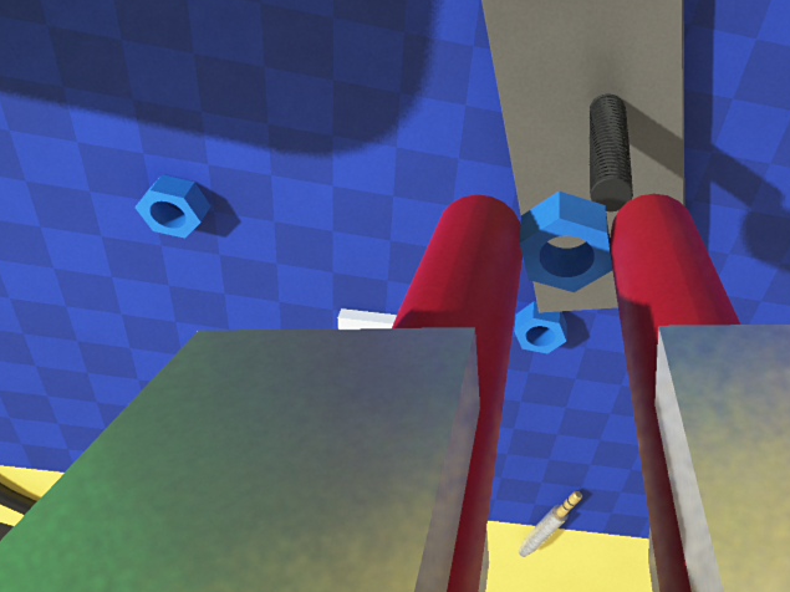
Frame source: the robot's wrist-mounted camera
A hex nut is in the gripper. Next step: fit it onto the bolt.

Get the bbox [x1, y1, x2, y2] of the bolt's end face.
[590, 178, 632, 212]
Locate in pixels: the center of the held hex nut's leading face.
[566, 228]
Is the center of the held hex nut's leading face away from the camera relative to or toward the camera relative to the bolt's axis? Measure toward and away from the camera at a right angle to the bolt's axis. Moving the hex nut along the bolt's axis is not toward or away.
Toward
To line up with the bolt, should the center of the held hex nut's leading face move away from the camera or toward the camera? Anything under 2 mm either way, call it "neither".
Away
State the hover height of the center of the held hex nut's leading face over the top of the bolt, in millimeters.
19.2 mm
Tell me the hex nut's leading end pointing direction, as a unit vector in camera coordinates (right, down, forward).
[-0.03, -0.65, 0.76]
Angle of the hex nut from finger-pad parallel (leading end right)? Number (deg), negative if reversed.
0
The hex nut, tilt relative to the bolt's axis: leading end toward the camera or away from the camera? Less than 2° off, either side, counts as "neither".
neither
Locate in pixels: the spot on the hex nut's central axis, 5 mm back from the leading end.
[566, 249]
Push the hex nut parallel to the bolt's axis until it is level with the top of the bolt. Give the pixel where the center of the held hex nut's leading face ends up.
[568, 159]
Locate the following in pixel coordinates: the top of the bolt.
[611, 195]
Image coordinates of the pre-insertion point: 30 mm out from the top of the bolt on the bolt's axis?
[616, 313]
